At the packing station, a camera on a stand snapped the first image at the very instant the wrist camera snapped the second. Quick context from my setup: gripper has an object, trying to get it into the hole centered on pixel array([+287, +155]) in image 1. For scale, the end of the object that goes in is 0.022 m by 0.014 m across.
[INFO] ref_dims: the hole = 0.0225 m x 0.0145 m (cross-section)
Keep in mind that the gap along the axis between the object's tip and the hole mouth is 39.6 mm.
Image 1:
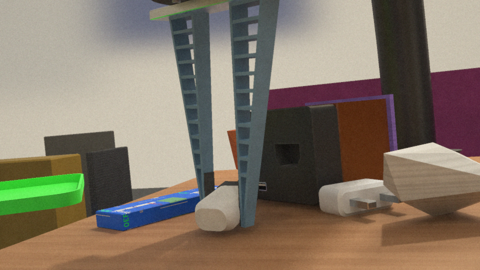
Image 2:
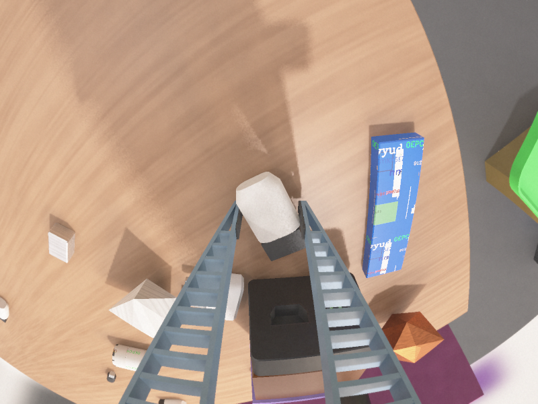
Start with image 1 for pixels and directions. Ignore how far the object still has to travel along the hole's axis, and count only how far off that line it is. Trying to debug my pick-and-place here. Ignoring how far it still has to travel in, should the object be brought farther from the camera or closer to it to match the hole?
Closer
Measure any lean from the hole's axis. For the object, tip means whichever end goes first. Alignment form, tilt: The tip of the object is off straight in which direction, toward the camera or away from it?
The tip is off straight by 24° away from the camera.
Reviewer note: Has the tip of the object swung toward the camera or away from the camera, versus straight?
The tip has swung 24° away from the camera.
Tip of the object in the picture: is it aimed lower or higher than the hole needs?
higher
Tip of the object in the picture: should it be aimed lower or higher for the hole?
lower
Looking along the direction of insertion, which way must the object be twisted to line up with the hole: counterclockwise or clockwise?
counterclockwise
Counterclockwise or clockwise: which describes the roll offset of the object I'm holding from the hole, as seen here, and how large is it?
Clockwise, 5°.
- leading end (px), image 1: [242, 192]
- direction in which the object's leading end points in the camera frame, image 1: [0.40, -0.23, 0.89]
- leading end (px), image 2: [289, 247]
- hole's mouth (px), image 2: [288, 314]
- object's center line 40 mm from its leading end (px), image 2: [256, 187]
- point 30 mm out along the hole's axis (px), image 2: [291, 282]
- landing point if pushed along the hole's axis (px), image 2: [286, 292]
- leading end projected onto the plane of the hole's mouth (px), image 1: [289, 182]
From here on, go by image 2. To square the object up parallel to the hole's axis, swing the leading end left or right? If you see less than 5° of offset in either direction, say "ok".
left
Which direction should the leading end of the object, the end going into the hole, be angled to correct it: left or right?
left
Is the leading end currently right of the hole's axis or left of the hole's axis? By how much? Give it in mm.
left, 3 mm
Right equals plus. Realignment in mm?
3 mm
